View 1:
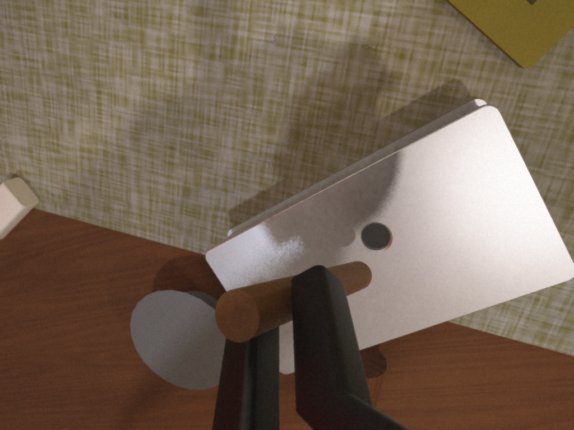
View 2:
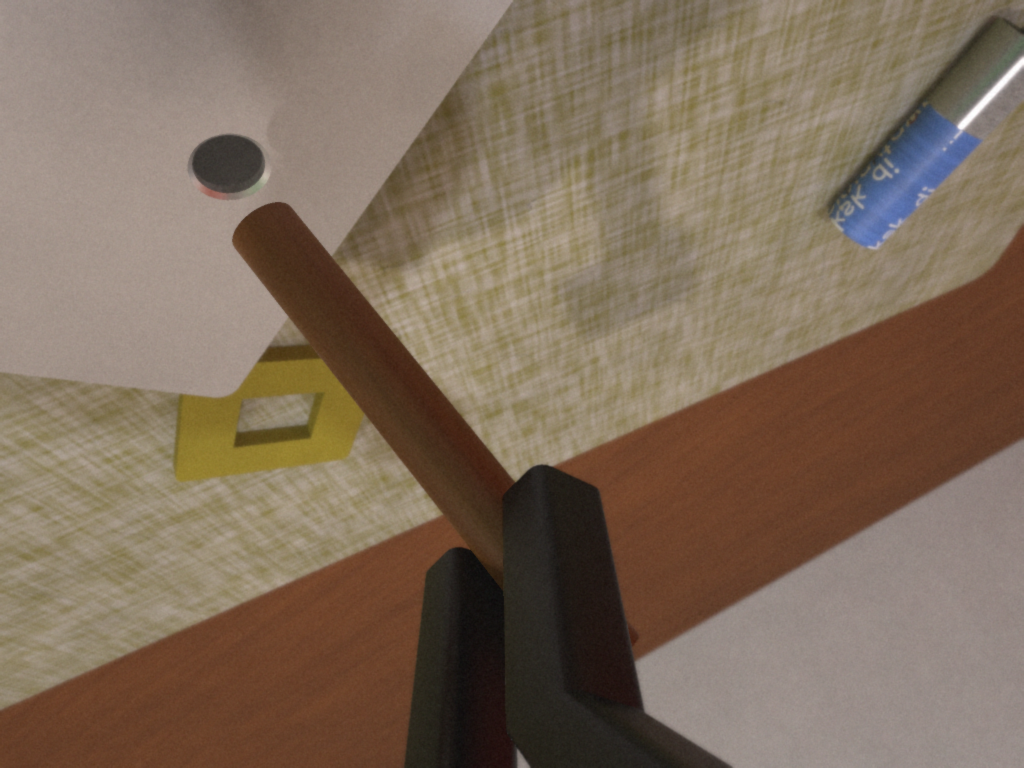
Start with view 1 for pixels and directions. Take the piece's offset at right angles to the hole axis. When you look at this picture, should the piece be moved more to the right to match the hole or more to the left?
right
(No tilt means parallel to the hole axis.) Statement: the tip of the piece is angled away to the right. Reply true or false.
true
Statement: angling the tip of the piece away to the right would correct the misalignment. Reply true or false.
false
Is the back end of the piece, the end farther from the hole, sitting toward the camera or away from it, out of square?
Toward the camera
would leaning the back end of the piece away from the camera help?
yes
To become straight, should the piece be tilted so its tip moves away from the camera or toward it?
It should be tilted so its tip moves toward the camera.
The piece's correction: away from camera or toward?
Toward the camera.
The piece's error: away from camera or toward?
Away from the camera.
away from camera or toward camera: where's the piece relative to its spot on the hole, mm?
away from camera, 5.8 mm
